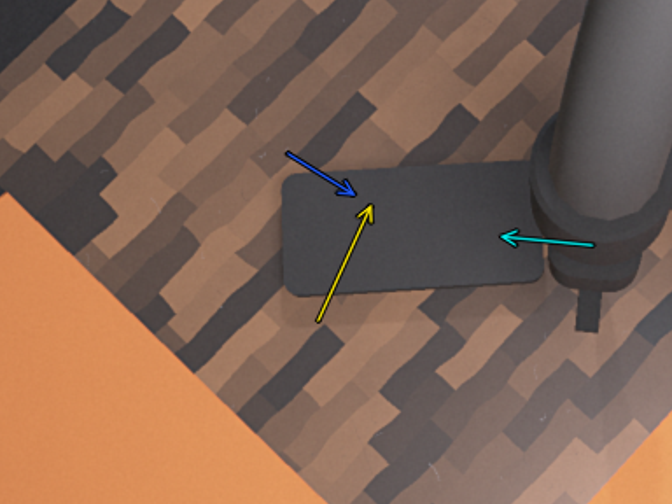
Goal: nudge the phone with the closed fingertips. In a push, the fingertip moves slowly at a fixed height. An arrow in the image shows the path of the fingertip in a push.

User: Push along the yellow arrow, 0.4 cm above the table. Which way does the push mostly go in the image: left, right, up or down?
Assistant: up

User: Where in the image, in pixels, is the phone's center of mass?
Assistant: (412, 228)

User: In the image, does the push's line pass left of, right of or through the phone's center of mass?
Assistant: Left of it

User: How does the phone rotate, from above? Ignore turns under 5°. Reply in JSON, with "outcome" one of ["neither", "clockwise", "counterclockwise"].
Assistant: {"outcome": "clockwise"}
